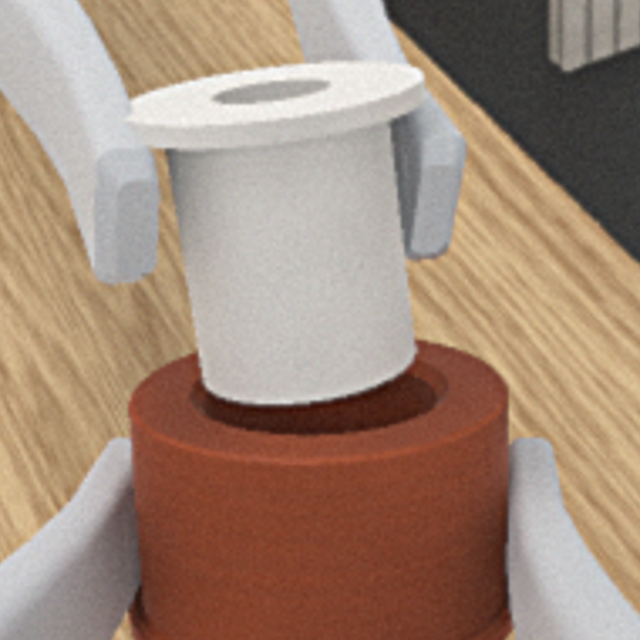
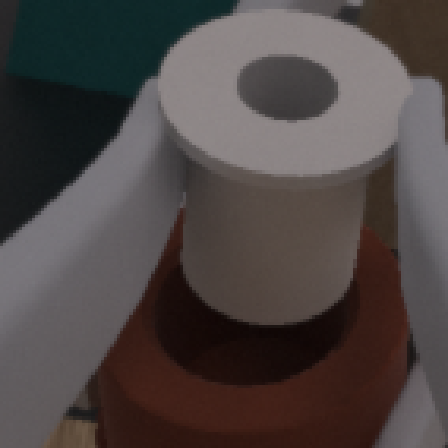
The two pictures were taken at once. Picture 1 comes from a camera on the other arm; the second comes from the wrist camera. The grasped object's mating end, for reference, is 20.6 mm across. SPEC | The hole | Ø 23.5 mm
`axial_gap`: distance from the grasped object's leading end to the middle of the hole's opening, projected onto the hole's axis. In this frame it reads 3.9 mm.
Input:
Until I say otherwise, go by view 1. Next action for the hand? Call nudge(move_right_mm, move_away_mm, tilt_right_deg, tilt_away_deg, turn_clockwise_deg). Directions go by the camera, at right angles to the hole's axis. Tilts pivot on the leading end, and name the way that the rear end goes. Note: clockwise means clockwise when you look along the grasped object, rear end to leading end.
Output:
nudge(1.0, 3.6, 6, 1, 0)

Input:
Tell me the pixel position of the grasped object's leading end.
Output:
[309, 362]

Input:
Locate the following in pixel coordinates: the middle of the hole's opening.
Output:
[320, 387]

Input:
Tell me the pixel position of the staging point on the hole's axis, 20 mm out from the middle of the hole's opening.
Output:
[314, 191]

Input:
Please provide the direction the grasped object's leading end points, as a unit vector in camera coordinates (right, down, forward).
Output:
[0.10, 0.94, 0.32]

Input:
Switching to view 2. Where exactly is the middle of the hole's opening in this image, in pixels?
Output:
[251, 299]

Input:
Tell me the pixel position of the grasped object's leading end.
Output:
[268, 257]

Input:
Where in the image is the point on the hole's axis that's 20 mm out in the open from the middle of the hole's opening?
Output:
[245, 175]

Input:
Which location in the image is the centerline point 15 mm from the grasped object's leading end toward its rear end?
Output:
[278, 165]

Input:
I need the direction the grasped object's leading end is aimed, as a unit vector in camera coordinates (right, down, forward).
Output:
[-0.13, 0.81, 0.57]

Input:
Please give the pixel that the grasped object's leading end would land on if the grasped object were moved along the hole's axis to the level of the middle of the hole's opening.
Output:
[269, 280]

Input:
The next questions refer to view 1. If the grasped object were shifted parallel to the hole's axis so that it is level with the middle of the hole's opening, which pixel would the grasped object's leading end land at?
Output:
[311, 400]
